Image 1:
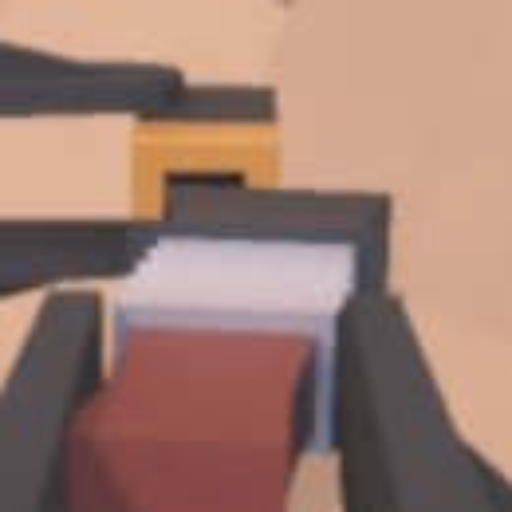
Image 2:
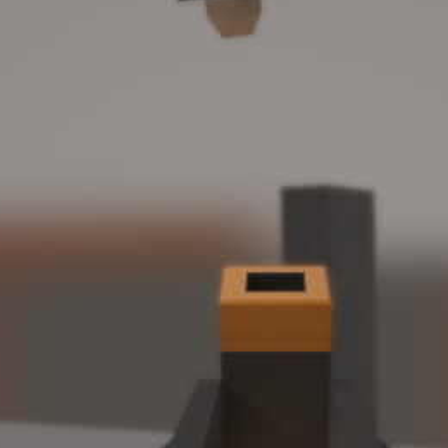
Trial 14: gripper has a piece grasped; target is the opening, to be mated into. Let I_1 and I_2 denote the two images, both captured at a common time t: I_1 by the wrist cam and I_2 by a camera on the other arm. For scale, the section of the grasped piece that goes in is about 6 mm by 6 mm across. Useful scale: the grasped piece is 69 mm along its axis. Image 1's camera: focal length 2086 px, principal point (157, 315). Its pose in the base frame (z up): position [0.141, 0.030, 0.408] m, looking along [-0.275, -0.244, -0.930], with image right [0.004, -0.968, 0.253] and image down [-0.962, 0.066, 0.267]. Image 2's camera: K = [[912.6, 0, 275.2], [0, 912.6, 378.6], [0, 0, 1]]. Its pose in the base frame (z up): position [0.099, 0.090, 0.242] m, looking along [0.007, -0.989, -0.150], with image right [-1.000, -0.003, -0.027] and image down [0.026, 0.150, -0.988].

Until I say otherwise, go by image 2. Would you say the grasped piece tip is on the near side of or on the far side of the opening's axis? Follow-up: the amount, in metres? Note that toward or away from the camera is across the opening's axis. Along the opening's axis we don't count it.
0.006 m to the far side
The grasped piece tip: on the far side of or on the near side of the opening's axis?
Far side
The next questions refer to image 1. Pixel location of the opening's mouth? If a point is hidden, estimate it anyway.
(204, 210)
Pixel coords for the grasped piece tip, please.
(279, 250)
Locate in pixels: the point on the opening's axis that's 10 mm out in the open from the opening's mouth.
(202, 241)
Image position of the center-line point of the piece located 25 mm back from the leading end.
(252, 311)
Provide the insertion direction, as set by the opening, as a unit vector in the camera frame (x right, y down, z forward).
[0.04, -0.30, 0.95]
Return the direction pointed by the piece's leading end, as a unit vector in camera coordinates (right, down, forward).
[0.12, -0.18, 0.98]
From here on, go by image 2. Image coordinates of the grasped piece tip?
(238, 34)
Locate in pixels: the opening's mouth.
(275, 282)
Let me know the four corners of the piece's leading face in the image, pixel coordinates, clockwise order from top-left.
(224, 33), (253, 29), (253, 35), (222, 38)
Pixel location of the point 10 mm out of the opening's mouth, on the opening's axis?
(275, 199)
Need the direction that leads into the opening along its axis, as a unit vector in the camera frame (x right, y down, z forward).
[0.00, 0.90, 0.43]
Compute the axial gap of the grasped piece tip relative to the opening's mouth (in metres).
0.027
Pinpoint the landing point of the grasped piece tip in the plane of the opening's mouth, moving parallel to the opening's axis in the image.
(242, 266)
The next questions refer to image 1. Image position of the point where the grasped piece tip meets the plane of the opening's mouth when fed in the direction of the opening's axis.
(272, 165)
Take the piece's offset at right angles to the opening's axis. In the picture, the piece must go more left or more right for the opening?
More left
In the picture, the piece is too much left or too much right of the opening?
Too much right
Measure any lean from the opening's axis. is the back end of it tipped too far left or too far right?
left
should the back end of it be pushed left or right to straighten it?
right
